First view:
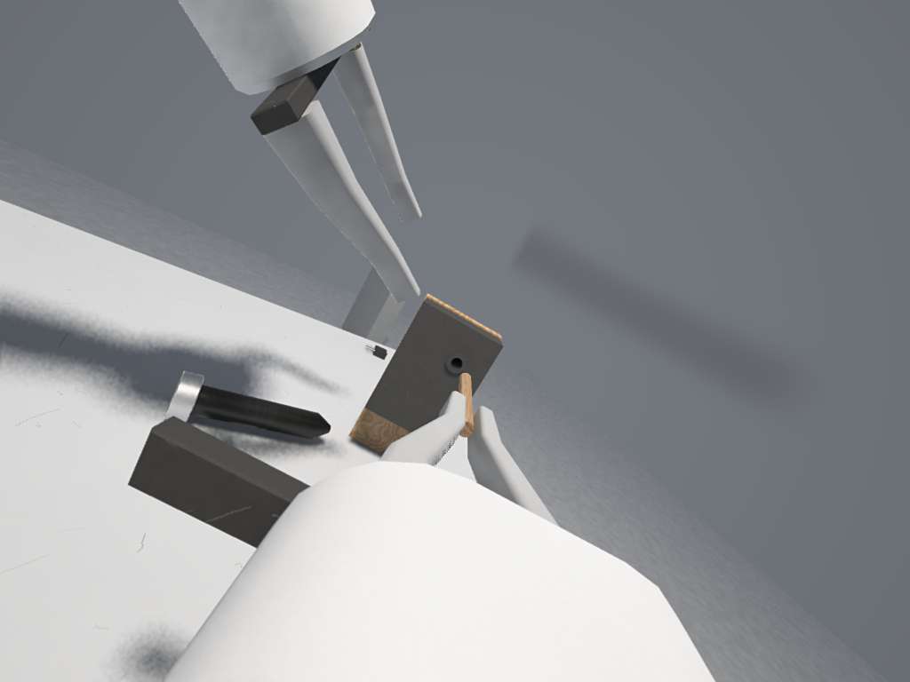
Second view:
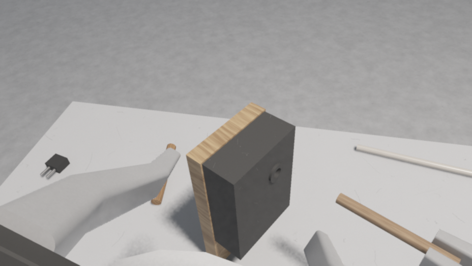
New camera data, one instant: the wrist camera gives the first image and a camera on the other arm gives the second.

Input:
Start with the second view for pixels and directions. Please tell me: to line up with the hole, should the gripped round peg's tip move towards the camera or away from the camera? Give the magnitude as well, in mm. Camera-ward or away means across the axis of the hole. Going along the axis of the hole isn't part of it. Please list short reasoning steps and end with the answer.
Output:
The second view: tip at (338, 197), hole at (277, 173)
The first view: tip at (465, 378), hole at (456, 363)
Let g be the gap along the axis, d the offset away from the second view's camera, and s the offset downward in the second view
s ≈ -5.7 mm
In the second view it looks 38.5 mm out along the axis: 0.93 g + 0.37 d = 38.5
In the first view it looks 8.2 mm out along the axis: 0.26 g + 0.95 d + 0.17 s = 8.2
Solving: g = 42.1 mm, d = -1.9 mm
Final answer: 1.9 mm away
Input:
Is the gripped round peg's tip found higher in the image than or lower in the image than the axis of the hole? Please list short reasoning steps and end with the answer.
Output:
Tip at (338, 197), hole at (277, 173)
Gap along the axis ≈ 42.3 mm
Pushed straight in, it lands at (280, 165)
Its miss has a component of 8.7 px up in the image
Scale that way ≈ 1.52 px/mm
Offset = 8.7 / 1.52 = 5.7 mm
Final answer: higher
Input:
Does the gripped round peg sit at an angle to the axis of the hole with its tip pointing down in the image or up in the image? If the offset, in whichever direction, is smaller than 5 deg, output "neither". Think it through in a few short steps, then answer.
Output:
Tip at (338, 197)
50 mm back along its center line: (423, 245)
If it were straight, that would be at (423, 245)
The difference has a component of 0.0 px down in the image
At about 1.89 px/mm, that's 0.0 / 1.89 = 0.0 mm
Its back end leans asin(0.0 / 50) = 0° that way
Final answer: neither
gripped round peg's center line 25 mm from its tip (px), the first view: (465, 393)
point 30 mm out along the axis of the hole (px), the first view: (455, 376)
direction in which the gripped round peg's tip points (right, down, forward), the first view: [0.02, -0.21, 0.98]
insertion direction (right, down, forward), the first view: [0.02, -0.21, 0.98]
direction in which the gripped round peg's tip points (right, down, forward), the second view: [-0.75, -0.42, 0.51]
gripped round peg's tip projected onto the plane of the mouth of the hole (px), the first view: (464, 359)
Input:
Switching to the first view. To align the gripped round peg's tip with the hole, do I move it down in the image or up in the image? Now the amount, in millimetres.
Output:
2.6 mm down
